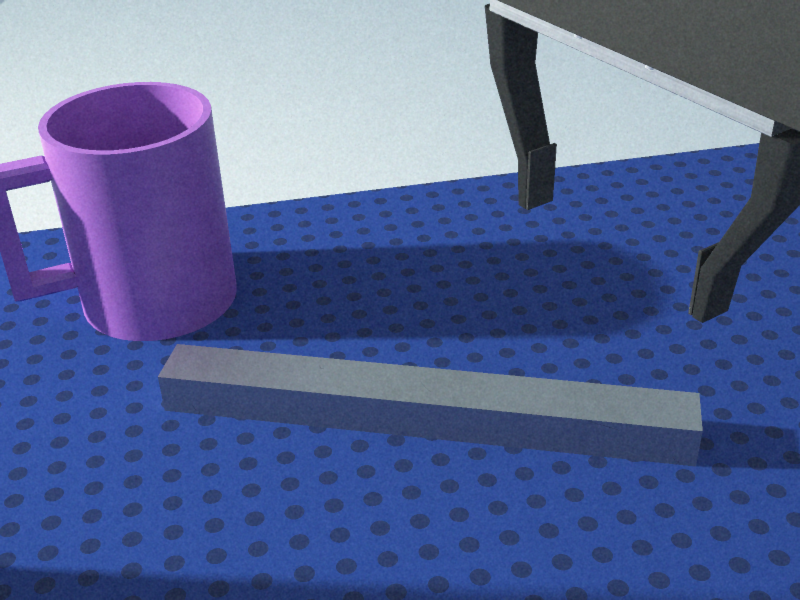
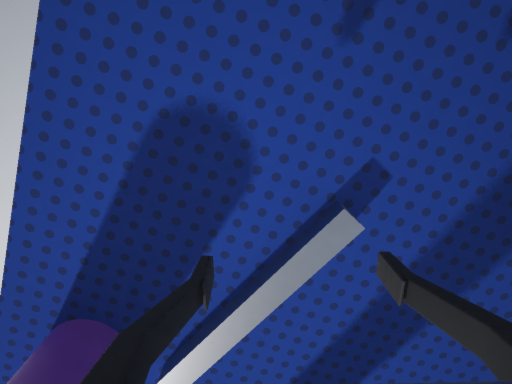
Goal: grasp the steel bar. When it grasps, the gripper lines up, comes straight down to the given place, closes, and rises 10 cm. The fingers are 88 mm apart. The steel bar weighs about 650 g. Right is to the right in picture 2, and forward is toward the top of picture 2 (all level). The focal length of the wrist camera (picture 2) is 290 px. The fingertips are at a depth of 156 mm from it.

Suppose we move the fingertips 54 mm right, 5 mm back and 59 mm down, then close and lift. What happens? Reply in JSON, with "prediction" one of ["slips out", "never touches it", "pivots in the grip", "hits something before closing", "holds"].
{"prediction": "slips out"}
